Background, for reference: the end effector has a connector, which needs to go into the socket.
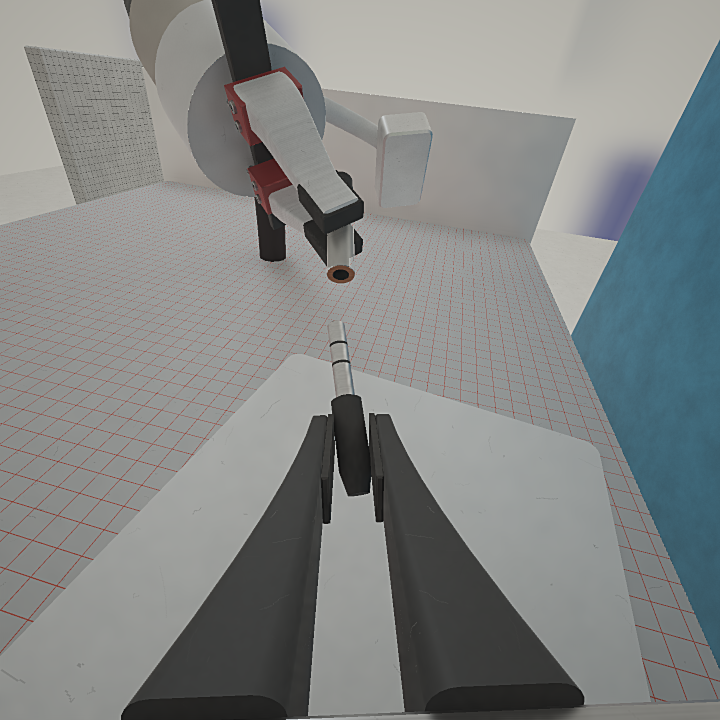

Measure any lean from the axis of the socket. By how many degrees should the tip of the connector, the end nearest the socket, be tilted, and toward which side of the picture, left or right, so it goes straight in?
7° to the right
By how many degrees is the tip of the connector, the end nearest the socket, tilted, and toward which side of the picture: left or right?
7° to the left
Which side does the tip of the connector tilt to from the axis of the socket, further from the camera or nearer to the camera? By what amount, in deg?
further, 1°
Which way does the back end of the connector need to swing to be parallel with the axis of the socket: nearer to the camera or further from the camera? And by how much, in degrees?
further, 1°
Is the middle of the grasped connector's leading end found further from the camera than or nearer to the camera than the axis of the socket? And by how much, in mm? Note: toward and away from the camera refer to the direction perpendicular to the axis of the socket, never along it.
nearer, 1 mm
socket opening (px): (340, 274)
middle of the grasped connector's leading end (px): (335, 323)
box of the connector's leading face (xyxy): [329, 320, 341, 326]
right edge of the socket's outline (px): (349, 274)
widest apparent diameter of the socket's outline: 17 px
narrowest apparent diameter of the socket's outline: 11 px
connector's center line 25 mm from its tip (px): (344, 386)
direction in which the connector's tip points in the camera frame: [-0.14, -0.88, 0.45]
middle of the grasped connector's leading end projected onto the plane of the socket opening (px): (335, 273)
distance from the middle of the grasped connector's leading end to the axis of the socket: 2 mm
